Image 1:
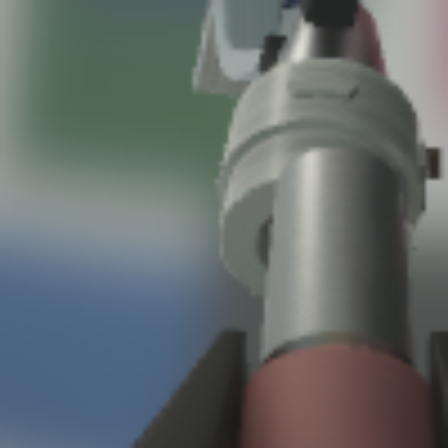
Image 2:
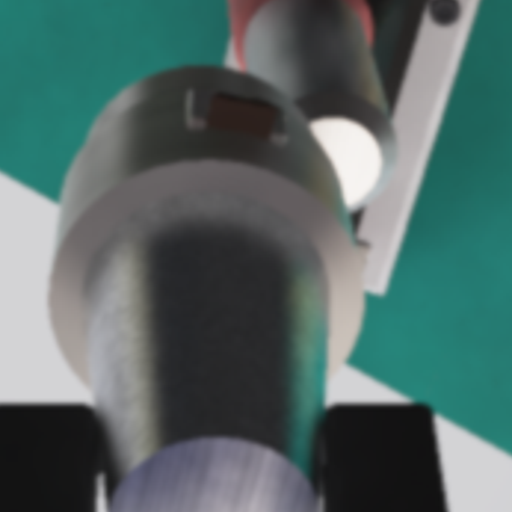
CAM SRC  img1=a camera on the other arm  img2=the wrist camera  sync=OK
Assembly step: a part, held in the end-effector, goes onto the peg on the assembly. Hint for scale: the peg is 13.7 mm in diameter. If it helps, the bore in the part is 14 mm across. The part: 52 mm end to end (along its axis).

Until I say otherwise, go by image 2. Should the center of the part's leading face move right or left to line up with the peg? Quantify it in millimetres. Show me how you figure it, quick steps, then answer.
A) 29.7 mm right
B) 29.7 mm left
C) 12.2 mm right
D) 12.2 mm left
Leading end at x=201, y=177, peg at x=329, y=164
Gap along the axis ≈ 2.0 mm
Pushed straight on, it lands at x=201, y=167
Its miss has a component of 127.8 px left
Scale that way ≈ 10.47 px/mm
Offset = 127.8 / 10.47 = 12.2 mm
=> C

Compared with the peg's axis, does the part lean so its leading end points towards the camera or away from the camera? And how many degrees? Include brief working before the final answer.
Leading end at x=201, y=177
30 mm back along its center line: x=207, y=345
If it were straight, that would be at x=211, y=358
The difference has a component of 12.9 px towards the camera
At about 10.64 px/mm, that's 12.9 / 10.64 = 1.2 mm
Its tail end leans asin(1.2 / 30) = 2° that way, so its leading end points away from the camera
=> away, 2°

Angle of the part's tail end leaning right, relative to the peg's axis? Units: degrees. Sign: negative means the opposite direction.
0
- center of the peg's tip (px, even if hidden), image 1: x=338, y=183
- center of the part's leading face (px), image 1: x=315, y=248
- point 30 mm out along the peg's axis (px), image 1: x=339, y=43
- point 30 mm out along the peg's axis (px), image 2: x=366, y=340
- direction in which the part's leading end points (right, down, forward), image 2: [-0.02, -0.49, 0.87]
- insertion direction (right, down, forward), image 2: [-0.03, -0.53, 0.85]
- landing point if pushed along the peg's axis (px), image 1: x=314, y=259

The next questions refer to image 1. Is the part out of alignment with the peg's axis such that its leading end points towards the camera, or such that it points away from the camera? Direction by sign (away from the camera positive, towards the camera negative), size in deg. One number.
-1
